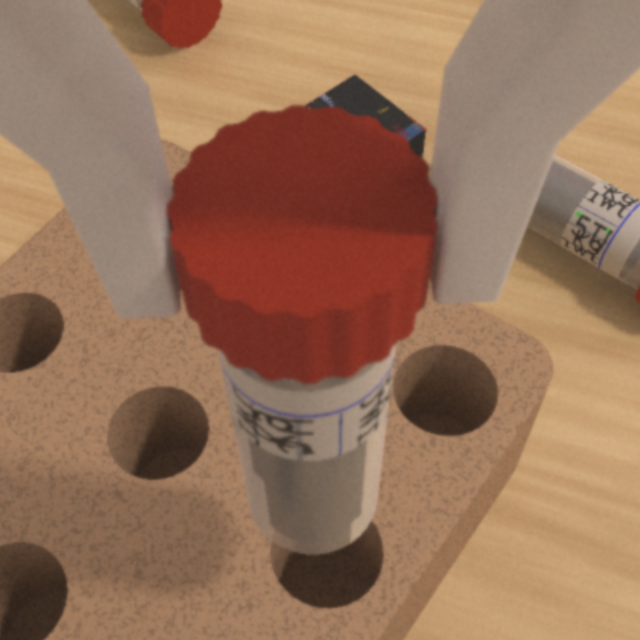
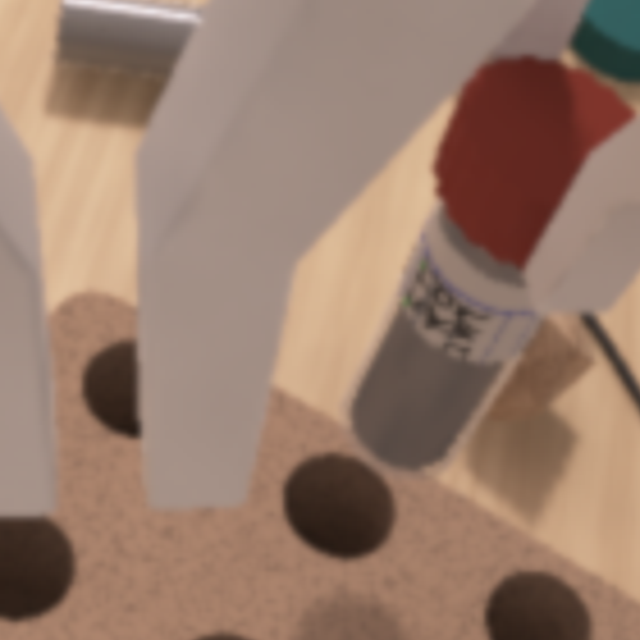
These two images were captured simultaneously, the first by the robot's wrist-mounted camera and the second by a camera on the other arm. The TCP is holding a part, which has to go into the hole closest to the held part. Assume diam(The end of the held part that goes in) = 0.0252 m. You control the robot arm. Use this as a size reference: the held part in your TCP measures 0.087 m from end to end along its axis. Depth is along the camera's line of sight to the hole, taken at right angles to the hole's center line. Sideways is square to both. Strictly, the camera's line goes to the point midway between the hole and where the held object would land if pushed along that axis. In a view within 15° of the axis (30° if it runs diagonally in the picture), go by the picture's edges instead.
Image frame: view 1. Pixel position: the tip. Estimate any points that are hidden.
[312, 492]

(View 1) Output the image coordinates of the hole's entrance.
[326, 551]

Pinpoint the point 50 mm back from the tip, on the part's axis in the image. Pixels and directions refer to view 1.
[307, 363]

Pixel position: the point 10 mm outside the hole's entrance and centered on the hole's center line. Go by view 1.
[326, 535]

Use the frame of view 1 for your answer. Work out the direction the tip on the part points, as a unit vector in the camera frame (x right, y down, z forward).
[0.08, 0.55, 0.83]

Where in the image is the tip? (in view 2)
[400, 426]

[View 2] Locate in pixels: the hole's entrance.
[339, 505]

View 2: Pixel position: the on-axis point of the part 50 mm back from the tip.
[482, 277]

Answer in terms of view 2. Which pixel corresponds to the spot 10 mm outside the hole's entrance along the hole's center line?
[351, 484]

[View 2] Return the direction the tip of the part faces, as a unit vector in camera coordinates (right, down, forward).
[-0.05, 0.45, 0.89]

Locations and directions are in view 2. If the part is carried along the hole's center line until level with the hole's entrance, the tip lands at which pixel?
[349, 515]

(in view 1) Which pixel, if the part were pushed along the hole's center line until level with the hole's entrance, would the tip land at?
[315, 558]

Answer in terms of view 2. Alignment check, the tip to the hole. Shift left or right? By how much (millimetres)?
Left, 2.9 mm

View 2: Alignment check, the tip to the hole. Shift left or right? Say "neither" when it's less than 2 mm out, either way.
Left

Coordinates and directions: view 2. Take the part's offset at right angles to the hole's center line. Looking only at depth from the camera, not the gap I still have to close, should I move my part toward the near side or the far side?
Toward the far side.

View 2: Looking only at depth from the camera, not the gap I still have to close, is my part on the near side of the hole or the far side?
It's on the near side.

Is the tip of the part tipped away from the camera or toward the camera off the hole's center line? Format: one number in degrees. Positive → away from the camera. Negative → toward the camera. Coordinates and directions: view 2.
0

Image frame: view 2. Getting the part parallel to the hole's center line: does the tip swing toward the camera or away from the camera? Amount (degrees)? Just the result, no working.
0°

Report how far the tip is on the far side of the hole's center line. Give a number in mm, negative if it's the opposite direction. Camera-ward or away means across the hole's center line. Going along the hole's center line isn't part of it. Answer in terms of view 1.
-1.7
